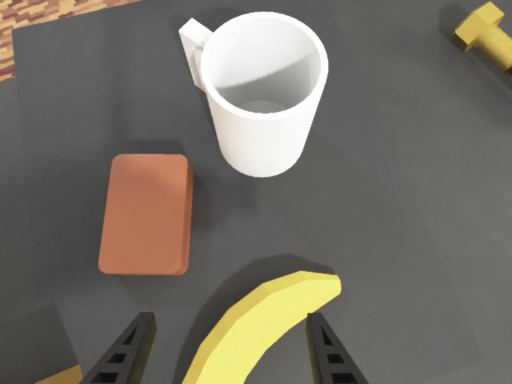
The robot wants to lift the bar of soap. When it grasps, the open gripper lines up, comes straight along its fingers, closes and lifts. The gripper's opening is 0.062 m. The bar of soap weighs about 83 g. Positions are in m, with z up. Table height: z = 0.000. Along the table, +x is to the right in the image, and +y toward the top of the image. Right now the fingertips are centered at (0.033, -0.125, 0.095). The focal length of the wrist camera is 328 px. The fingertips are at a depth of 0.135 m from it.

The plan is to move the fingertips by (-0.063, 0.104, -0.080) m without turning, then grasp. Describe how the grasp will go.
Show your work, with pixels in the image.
Open fingertips: (114, 159) and (198, 160)
Their height above the table: 0.014 m
Way in: clear.
The fingers overlap it by 0.019 m from their tips.
Width at the pads: 0.052 m
Once gripped, the pads press on it head-on.
Weight: about 83 g
Center of mass: (150, 214)
The pads can hold that.
Answer: It's held firmly, and lifts cleanly.

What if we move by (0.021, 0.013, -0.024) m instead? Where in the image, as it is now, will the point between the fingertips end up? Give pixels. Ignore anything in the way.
(277, 287)

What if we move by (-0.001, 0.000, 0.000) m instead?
(228, 321)

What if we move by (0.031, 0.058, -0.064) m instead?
(287, 216)

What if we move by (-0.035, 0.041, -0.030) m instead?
(170, 233)
